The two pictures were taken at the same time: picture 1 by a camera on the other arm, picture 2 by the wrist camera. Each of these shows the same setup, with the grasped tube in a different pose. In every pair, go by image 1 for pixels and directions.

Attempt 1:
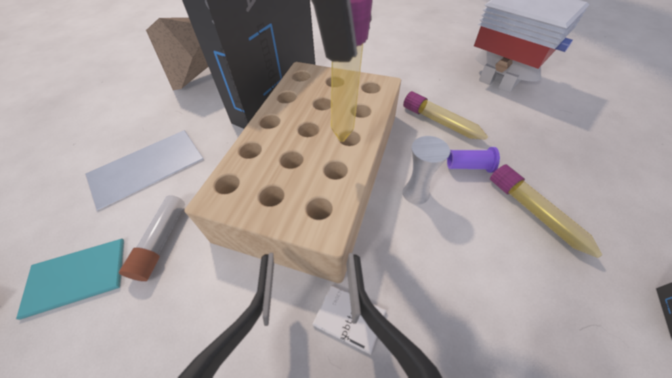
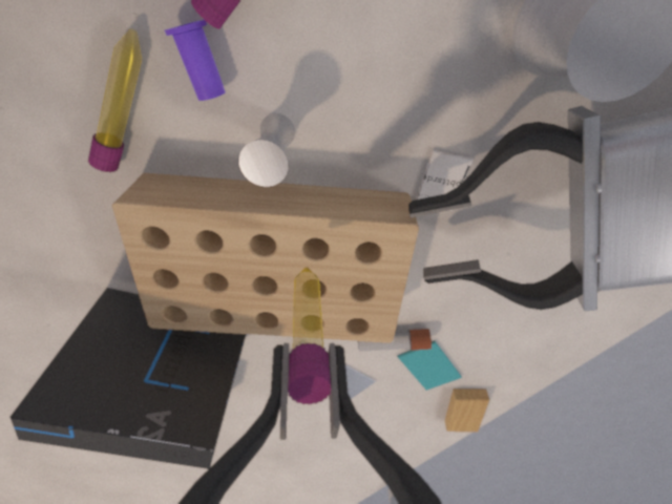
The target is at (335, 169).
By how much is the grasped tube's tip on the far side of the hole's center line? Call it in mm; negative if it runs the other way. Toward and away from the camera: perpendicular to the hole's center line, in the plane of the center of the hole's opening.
+2
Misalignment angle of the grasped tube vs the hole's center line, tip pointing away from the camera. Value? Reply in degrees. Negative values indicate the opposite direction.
+7
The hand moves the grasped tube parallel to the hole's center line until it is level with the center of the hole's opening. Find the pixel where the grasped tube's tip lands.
(342, 166)
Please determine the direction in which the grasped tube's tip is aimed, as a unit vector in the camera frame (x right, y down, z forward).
[-0.02, 0.50, 0.87]

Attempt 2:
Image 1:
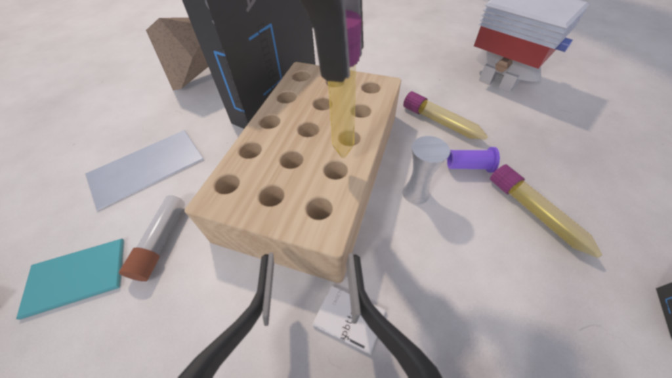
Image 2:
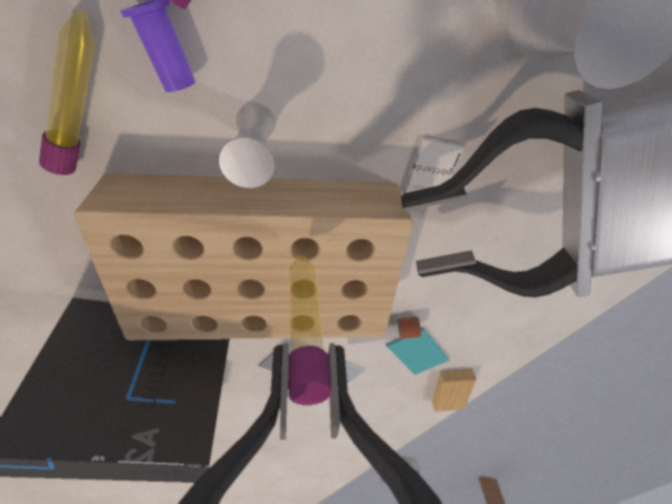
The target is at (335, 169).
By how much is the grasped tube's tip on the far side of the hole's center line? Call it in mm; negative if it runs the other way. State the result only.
+1
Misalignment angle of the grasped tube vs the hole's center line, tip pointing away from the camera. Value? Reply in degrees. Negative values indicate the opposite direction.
+2
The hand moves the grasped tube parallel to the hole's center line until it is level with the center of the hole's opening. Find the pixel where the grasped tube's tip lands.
(343, 168)
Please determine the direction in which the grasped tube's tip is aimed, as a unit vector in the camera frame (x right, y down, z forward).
[0.04, 0.57, 0.82]

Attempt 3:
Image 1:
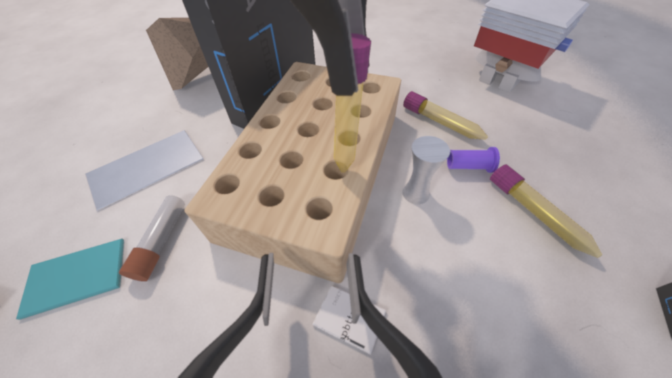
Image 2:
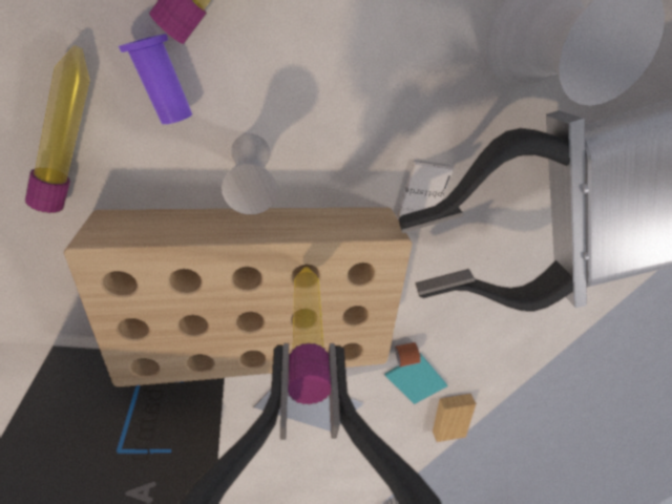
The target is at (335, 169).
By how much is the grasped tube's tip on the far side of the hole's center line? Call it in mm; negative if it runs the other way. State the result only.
-1
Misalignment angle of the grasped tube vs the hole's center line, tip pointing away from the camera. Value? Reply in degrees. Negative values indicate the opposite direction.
-4
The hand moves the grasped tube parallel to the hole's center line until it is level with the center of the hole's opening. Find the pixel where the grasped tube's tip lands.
(343, 171)
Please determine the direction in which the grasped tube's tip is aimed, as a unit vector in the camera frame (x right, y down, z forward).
[-0.03, 0.65, 0.76]

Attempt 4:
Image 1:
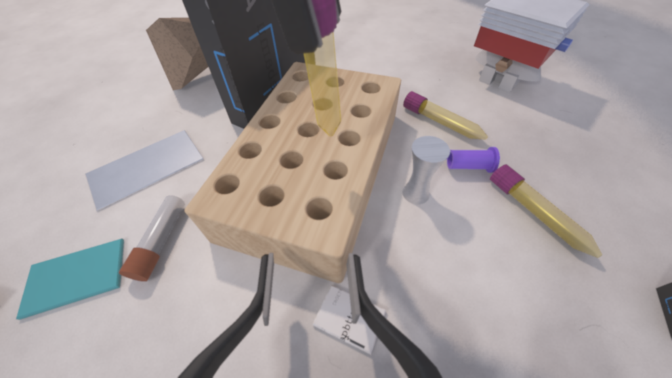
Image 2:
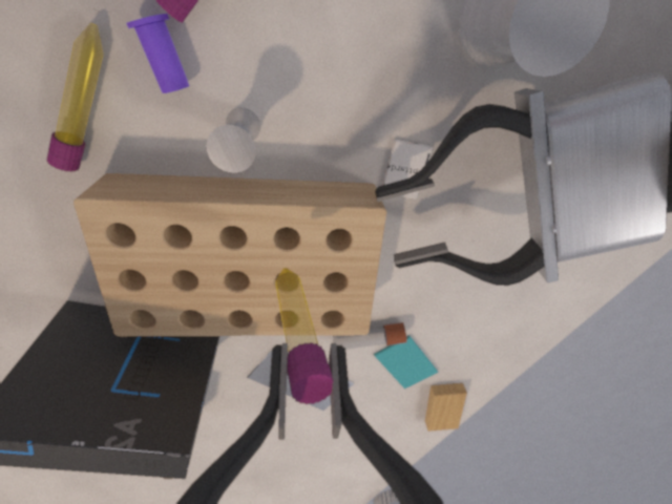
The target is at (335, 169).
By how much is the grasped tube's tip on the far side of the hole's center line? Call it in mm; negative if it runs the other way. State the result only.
+1
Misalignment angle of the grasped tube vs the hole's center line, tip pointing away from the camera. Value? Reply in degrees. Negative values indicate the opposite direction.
+8
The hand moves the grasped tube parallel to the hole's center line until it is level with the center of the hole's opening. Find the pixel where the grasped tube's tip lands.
(332, 168)
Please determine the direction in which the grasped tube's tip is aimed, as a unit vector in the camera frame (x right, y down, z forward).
[0.08, 0.46, 0.88]

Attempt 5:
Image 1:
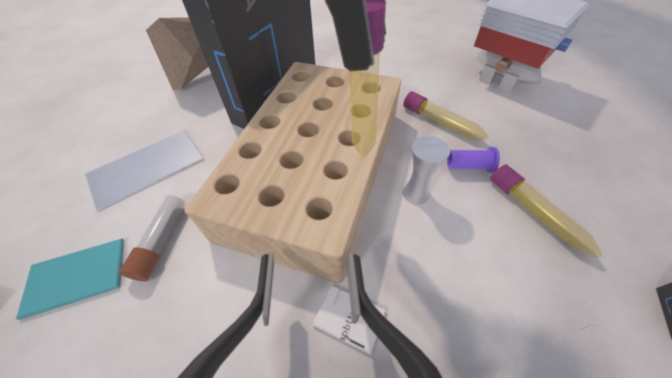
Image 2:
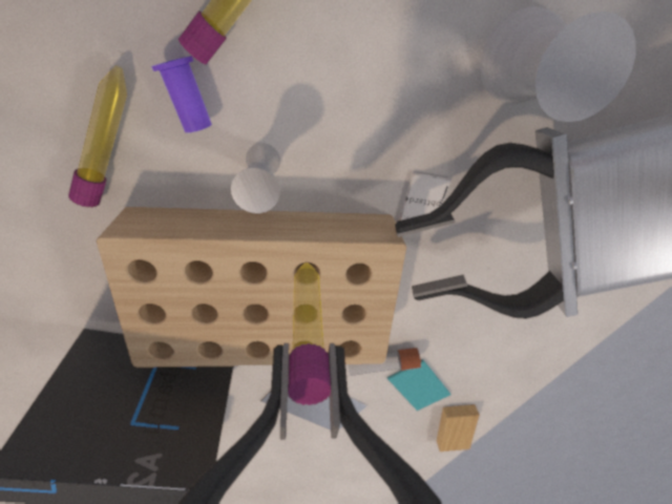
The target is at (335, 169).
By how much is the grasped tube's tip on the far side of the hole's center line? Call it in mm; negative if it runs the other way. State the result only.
-3
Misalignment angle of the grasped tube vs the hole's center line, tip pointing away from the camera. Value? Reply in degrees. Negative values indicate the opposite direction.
-1
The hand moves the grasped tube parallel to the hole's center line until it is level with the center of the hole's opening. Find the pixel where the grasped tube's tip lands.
(362, 174)
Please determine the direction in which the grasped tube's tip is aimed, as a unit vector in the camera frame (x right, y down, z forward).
[0.08, 0.60, 0.79]
